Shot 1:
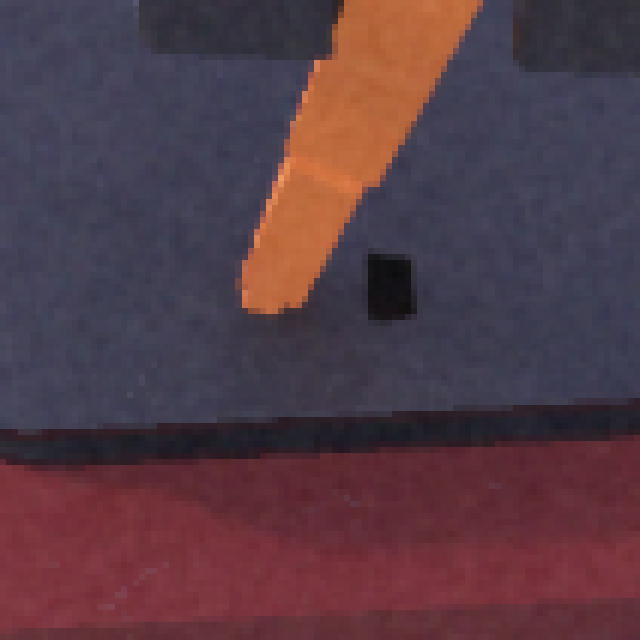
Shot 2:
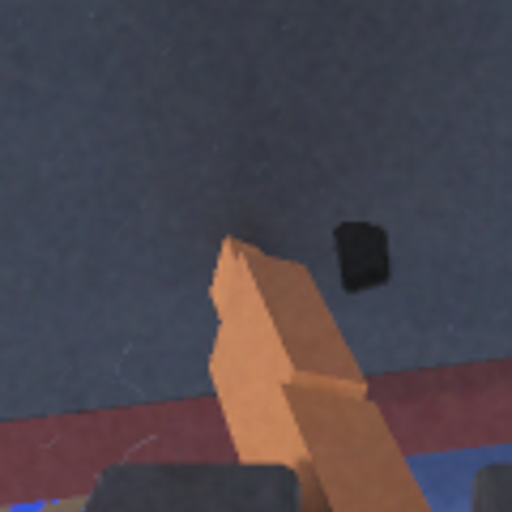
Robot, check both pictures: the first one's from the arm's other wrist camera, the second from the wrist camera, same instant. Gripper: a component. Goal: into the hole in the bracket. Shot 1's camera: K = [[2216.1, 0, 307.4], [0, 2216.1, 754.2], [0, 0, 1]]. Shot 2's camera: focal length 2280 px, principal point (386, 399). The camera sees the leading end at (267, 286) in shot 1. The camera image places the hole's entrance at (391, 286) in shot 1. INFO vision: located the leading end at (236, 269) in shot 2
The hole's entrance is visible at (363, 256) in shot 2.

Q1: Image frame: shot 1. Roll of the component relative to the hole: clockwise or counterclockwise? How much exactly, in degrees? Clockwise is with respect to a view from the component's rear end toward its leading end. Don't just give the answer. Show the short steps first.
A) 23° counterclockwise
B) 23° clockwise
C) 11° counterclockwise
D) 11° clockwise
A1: Across its leading end, its midline runs from (249, 279) to (285, 293)
Matched to the hole, that would run from (247, 286) to (286, 286)
So it's rolled about 23° clockwise
=> B
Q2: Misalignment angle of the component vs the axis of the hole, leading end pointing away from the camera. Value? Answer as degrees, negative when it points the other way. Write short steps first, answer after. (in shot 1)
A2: Leading end at (267, 286)
50 mm back along its center line: (357, 101)
If it were straight, that would be at (264, 105)
The difference has a component of 15.3 px farther from the camera
At about 13.1 px/mm, that's 15.3 / 13.1 = 1.2 mm
Its rear end leans asin(1.2 / 50) = 1° that way, so its leading end points closer to the camera
=> -1
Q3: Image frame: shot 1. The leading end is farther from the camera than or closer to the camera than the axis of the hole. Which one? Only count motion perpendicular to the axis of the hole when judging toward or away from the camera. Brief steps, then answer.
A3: Shot 1: leading end at (267, 286), hole at (391, 286)
Shot 2: leading end at (236, 269), hole at (363, 256)
Let g be the gap along the axis, d the offset away from shot 1's camera, and s the offset to the right in shot 1
s ≈ -12.0 mm
In shot 1 it looks -2.2 mm out along the axis: 0.27 g + 0.96 d + 0.1 s = -2.2
In shot 2 it looks -0.2 mm out along the axis: 0.31 g - 0.94 d + 0.12 s = -0.2
Solving: g = 0.5 mm, d = -1.2 mm
=> closer
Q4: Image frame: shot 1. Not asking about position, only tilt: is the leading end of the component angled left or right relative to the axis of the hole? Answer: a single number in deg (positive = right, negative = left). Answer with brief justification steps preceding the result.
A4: Leading end at (267, 286)
50 mm back along its center line: (357, 101)
If it were straight, that would be at (264, 105)
The difference has a component of 92.2 px right
At about 13.36 px/mm, that's 92.2 / 13.36 = 6.9 mm
Its rear end leans asin(6.9 / 50) = 8° that way, so its leading end points left
=> -8
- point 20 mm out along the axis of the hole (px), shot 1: (402, 225)
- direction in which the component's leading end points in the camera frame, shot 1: [-0.15, 0.07, 0.99]
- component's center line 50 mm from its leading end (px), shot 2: (318, 461)
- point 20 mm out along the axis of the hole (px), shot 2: (371, 327)
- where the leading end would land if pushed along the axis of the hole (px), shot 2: (236, 267)
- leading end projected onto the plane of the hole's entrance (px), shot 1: (267, 287)
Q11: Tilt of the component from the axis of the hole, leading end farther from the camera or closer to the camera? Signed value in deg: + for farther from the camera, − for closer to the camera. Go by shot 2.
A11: 1
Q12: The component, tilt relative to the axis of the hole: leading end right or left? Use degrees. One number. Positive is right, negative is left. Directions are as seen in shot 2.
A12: -8
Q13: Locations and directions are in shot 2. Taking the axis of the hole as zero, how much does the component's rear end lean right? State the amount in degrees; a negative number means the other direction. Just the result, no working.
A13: 8
